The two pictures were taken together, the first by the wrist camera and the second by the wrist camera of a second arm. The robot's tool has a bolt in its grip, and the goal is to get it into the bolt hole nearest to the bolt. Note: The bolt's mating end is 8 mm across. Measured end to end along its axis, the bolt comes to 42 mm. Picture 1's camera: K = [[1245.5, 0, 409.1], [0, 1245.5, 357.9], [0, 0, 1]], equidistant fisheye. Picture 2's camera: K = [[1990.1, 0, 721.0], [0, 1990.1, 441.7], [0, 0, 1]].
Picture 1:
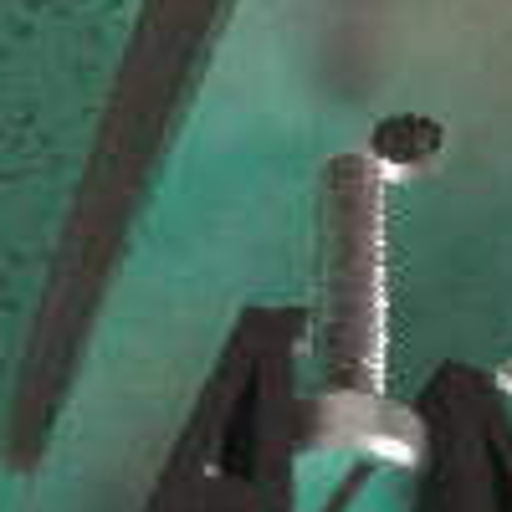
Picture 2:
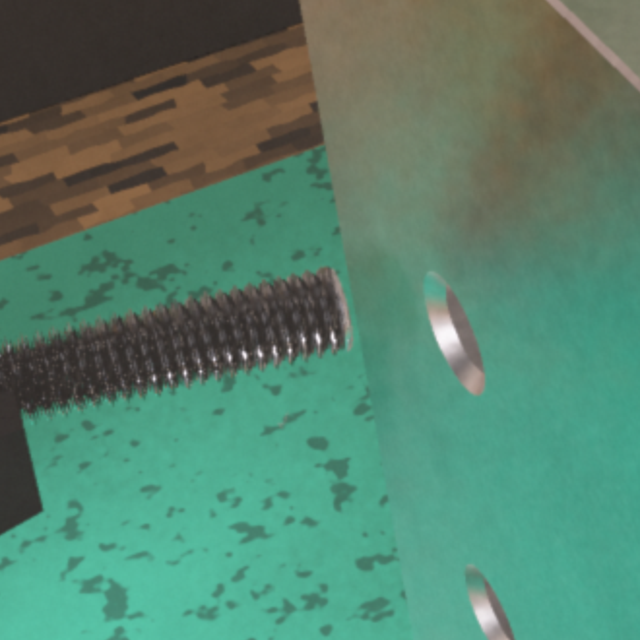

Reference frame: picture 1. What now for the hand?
Tilt the bolt's rear end 4° to the right and 7° away from the viewer, pivoting on its leading end. Move the bolt 6.7 mm to the right and 4.1 mm away from the viewer. Then guide it straight in.

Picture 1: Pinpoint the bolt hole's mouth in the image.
x=407, y=148

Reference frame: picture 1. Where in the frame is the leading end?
x=351, y=177

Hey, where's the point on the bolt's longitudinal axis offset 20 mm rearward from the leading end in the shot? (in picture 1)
x=349, y=308

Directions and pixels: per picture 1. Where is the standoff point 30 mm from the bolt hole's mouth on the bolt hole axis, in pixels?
x=436, y=361

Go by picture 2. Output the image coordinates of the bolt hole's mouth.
x=453, y=333

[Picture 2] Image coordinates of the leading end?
x=339, y=308

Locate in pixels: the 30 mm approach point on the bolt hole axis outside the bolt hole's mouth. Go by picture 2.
x=123, y=466

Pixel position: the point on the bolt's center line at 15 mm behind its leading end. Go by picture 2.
x=168, y=347

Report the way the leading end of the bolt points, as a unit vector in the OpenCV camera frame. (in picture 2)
[0.90, -0.24, 0.35]

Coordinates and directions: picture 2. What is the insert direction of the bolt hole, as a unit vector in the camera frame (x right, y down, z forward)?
[0.85, -0.38, 0.37]

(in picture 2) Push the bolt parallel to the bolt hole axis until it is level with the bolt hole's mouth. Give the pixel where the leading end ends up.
x=413, y=279

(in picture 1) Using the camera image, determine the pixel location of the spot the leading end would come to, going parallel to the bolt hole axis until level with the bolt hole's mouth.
x=347, y=131

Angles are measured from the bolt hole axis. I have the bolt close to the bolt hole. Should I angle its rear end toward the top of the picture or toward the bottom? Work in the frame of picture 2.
Bottom
